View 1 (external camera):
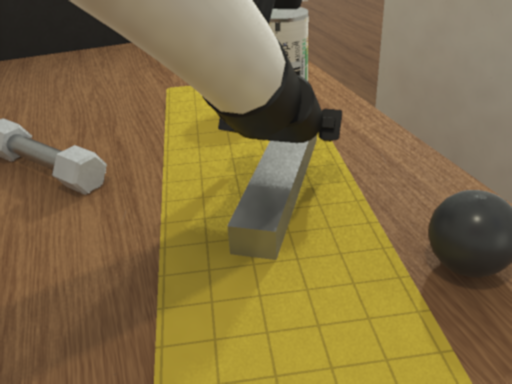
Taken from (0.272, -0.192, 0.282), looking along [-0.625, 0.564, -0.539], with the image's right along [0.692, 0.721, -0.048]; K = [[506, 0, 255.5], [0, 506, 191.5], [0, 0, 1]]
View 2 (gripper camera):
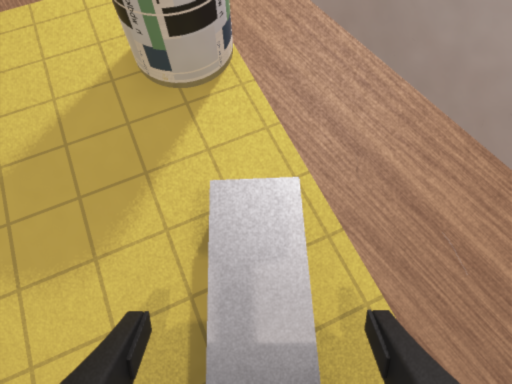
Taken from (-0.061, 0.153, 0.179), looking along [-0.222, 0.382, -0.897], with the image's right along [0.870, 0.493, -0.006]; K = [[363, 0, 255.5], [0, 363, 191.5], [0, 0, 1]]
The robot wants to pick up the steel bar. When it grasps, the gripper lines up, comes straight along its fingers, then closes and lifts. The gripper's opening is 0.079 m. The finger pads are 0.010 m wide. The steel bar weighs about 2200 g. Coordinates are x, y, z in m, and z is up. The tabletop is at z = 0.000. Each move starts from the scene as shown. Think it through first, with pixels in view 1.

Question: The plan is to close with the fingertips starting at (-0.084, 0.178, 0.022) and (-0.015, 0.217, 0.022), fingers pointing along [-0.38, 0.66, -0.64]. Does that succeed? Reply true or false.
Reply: Open fingertips: (285, 139) and (355, 146)
Their height above the table: 0.022 m
Way in: a finger hits the steel bar at (281, 139).
Answer: false

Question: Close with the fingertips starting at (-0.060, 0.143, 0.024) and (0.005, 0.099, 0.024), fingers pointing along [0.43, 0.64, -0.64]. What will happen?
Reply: Open fingertips: (278, 156) and (296, 196)
Their height above the table: 0.024 m
Way in: a finger hits the steel bar at (281, 192).
Answer: A finger hits the steel bar on the way in.
